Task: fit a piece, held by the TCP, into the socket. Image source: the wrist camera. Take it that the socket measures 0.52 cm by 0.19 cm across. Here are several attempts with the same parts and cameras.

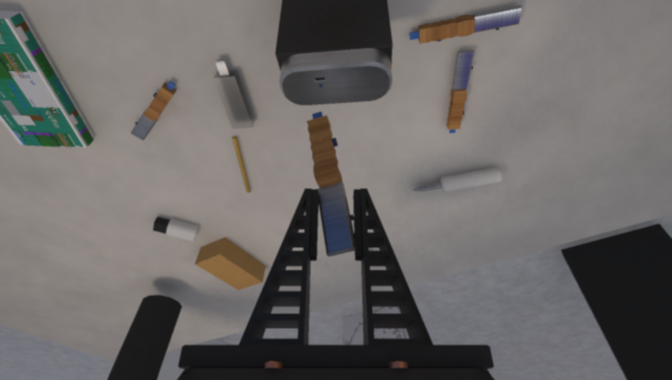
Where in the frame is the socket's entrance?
[319, 79]
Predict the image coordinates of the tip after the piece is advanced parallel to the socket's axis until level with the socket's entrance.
[318, 73]

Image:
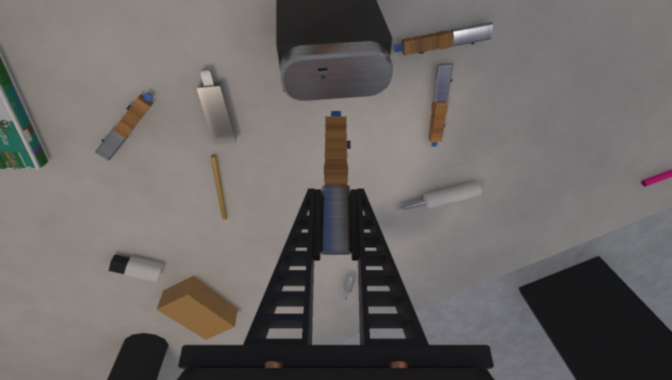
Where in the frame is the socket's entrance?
[322, 70]
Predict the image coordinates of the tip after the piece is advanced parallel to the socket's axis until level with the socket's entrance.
[329, 75]

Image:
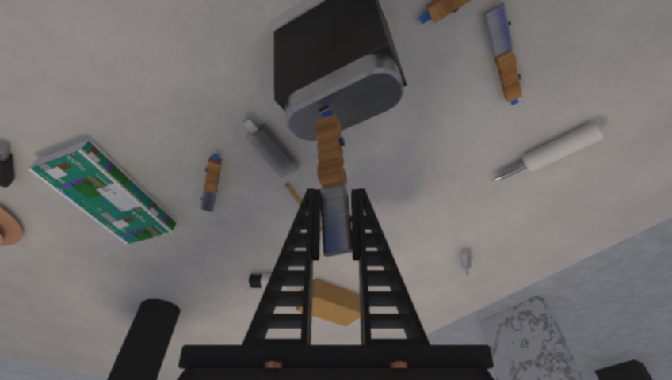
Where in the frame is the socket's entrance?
[323, 109]
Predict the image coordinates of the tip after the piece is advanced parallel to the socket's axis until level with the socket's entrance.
[326, 108]

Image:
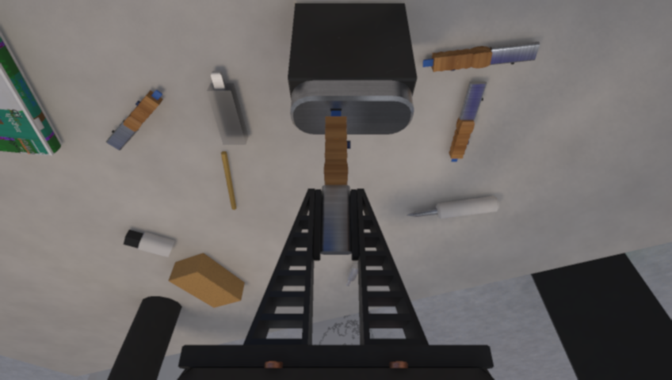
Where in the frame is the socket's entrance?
[336, 110]
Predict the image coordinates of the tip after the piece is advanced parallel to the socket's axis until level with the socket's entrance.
[335, 110]

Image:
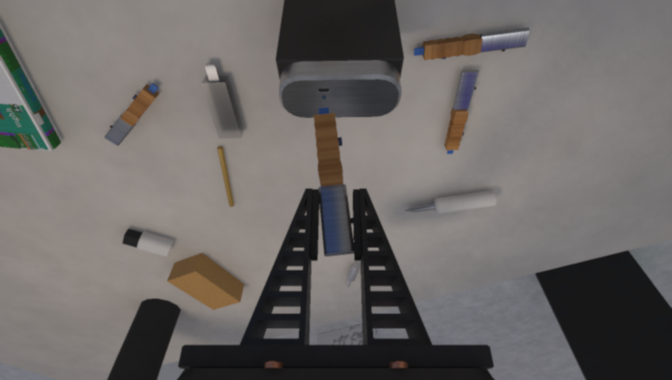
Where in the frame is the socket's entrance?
[323, 90]
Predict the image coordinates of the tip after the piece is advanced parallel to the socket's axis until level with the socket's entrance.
[324, 93]

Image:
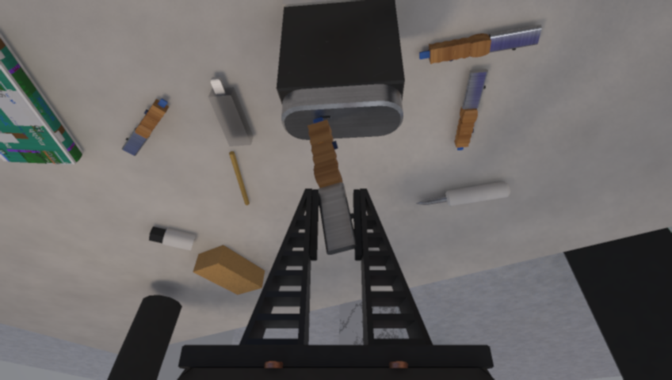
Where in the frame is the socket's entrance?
[325, 117]
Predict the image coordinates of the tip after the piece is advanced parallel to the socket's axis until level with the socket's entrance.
[317, 118]
